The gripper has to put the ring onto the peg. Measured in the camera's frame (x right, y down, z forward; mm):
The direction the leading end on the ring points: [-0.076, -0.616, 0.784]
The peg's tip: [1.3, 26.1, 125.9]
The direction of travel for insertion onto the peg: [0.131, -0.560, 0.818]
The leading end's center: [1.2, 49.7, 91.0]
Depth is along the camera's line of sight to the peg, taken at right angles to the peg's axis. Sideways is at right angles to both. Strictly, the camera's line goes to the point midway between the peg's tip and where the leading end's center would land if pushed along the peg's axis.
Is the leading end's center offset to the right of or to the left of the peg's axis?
Right

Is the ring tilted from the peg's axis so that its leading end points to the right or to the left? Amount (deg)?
Left, 12 deg

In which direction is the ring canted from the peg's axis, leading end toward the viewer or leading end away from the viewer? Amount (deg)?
Toward, 3 deg

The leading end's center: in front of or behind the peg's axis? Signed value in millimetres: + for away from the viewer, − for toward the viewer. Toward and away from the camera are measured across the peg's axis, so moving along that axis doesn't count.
-0.7
